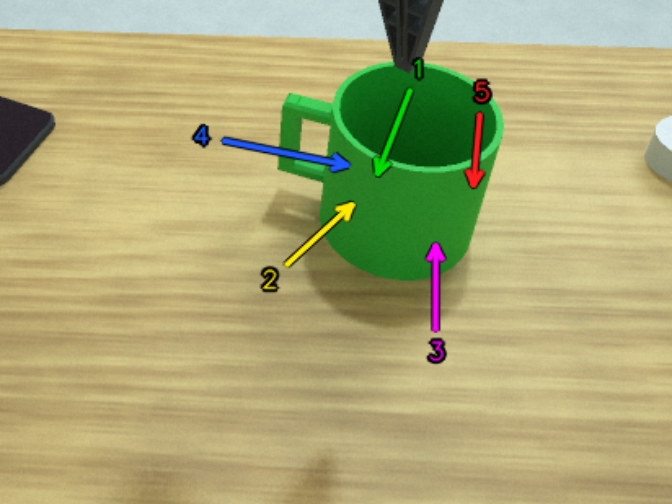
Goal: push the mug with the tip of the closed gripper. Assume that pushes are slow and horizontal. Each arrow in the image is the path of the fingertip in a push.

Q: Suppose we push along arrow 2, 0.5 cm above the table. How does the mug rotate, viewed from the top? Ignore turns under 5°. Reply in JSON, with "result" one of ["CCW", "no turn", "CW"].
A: {"result": "CW"}
